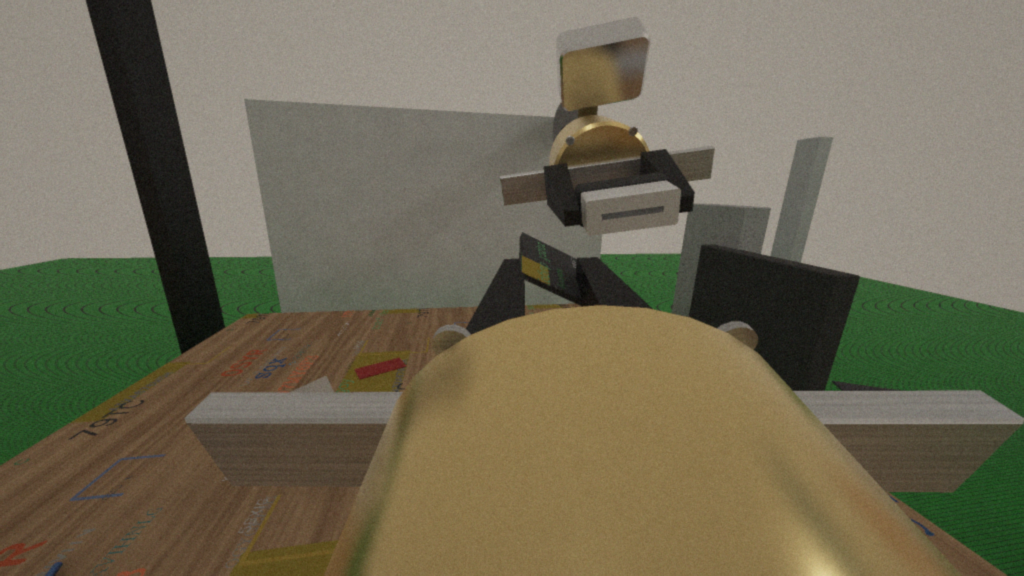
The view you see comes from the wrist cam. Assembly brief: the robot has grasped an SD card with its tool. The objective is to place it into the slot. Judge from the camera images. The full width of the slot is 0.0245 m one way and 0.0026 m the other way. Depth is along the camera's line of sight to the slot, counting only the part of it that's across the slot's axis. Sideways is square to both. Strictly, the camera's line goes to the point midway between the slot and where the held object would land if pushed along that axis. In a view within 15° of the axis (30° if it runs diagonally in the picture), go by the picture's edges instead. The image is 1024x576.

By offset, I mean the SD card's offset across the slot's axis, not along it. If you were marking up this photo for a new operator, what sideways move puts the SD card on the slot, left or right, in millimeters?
Right, 33.0 mm
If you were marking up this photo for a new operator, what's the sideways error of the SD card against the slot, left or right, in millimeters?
Left, 33.0 mm
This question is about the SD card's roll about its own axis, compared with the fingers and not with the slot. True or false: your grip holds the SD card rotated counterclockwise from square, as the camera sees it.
False
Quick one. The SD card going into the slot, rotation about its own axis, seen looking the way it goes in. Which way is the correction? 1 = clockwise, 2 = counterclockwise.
2
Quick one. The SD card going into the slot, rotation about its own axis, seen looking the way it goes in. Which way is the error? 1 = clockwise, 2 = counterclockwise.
1
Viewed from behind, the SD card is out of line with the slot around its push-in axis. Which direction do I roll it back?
Counterclockwise
